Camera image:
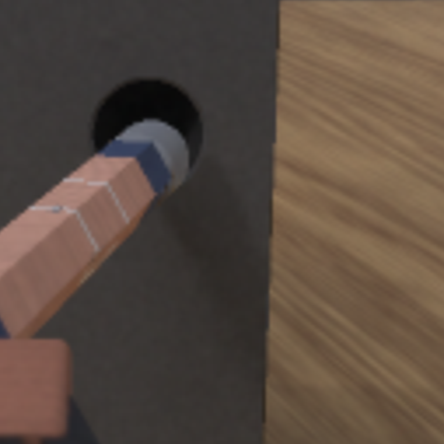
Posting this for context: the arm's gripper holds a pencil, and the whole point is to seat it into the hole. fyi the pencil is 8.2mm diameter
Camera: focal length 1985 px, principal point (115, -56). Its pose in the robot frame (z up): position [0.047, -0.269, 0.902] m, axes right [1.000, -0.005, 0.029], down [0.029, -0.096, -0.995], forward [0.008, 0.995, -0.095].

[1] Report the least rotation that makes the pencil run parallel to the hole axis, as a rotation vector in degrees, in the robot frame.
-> [1, 0, 13]
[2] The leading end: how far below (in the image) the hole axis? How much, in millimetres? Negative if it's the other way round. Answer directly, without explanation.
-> +0.6
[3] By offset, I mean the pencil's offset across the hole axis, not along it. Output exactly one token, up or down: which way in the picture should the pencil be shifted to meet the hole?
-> up
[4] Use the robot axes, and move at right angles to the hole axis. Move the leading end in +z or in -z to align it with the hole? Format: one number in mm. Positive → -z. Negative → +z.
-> -0.6
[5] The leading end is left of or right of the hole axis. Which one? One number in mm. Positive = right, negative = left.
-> +0.4
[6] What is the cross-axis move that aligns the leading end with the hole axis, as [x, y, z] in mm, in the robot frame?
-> [-0.4, 0.0, 0.6]
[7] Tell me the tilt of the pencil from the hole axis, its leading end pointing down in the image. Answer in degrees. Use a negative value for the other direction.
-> +1
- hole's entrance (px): (148, 135)
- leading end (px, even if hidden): (153, 156)
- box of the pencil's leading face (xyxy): [126, 128, 181, 184]
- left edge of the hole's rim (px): (93, 135)
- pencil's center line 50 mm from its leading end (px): (35, 265)
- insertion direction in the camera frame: [0.00, -0.10, 1.00]
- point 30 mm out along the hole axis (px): (154, 194)
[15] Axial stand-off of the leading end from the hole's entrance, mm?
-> Hard to tell when looking along the axis: probably 0 to 12 mm. A side view would settle it.
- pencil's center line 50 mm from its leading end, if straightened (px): (168, 277)
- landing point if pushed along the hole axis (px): (151, 140)
